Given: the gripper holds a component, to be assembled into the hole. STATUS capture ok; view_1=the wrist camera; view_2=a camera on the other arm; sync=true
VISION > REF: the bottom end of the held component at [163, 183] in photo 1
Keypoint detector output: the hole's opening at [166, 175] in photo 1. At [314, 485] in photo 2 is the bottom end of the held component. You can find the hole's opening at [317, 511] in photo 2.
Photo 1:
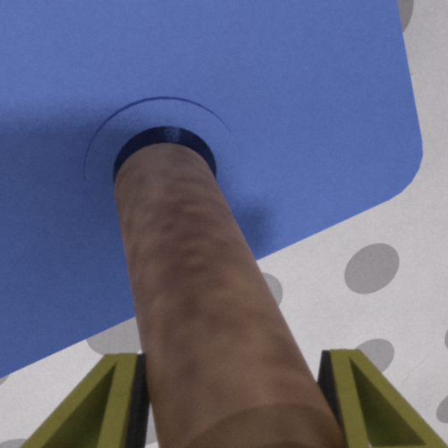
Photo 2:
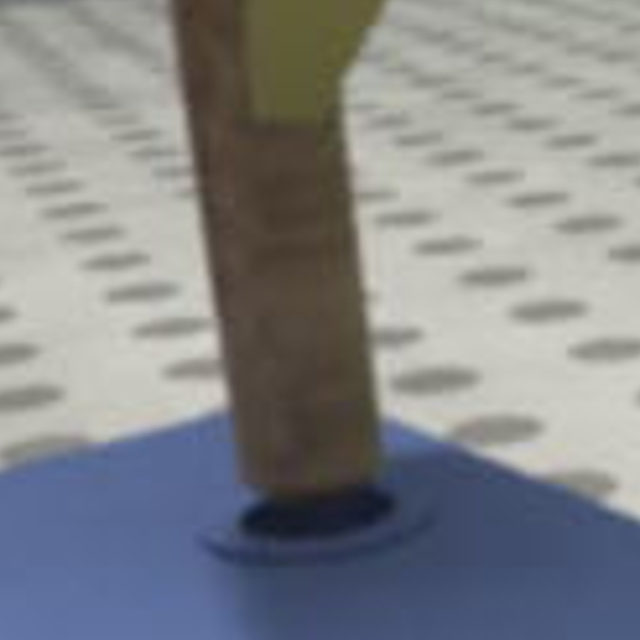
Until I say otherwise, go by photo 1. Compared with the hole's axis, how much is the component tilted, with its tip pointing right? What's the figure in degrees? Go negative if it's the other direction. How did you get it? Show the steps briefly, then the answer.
Tip at [163, 183]
50 mm back along its center line: [243, 423]
If it were straight, that would be at [248, 422]
The difference has a component of 5.6 px left
At about 11.43 px/mm, that's 5.6 / 11.43 = 0.5 mm
Its back end leans asin(0.5 / 50) = 1° that way, so its tip points right
=> 1
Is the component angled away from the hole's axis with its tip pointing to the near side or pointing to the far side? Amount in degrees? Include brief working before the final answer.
If it were straight, the component would be seen about 26° from end-on
It's seen about 26° from end-on
Its back end leans 26 - 26 = 0°
=> 0°
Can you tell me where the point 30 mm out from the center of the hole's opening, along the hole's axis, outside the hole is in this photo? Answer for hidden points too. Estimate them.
[205, 278]
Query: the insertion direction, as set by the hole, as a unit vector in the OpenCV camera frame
[-0.32, -0.51, 0.80]
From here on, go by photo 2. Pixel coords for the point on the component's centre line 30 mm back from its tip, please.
[275, 196]
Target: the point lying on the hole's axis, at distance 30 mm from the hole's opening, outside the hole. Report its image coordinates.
[279, 225]
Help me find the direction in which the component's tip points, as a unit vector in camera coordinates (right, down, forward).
[0.06, 0.93, 0.37]
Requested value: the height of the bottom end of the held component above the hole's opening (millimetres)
3.2 mm
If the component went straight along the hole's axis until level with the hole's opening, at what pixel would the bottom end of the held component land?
[318, 514]
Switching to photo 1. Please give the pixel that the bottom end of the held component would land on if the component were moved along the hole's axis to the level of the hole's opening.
[160, 175]
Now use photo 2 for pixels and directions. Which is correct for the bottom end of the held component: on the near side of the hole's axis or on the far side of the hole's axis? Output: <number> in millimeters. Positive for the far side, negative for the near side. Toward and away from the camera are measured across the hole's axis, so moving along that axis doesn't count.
-0.9
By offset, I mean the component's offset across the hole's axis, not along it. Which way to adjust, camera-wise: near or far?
Far.
